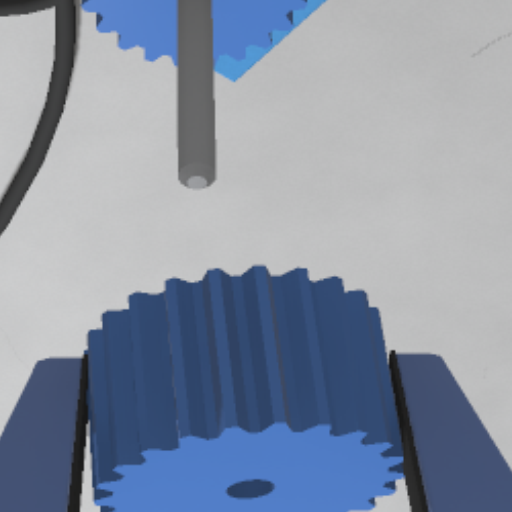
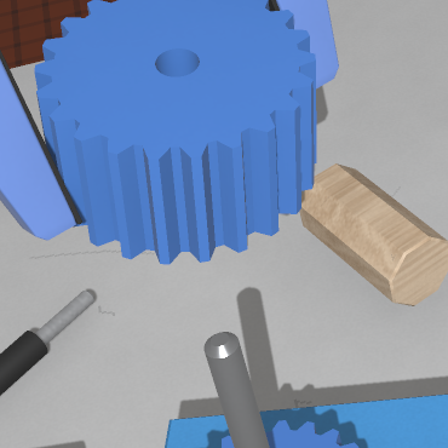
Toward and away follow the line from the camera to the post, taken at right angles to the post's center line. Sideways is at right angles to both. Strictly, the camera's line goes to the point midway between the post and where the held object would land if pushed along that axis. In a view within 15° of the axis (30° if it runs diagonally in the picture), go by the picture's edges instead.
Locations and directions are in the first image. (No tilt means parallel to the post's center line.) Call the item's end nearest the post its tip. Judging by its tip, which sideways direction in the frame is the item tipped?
Left
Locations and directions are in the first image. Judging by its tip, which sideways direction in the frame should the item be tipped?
Right
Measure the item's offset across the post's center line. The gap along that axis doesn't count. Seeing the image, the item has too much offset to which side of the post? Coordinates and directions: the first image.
The right
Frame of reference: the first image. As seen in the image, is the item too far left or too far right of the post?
Too far right
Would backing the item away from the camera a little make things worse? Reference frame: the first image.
No
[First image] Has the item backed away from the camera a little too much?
No
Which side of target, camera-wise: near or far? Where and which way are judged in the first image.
Near.
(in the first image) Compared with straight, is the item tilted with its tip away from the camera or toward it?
It's tilted with its tip toward the camera.
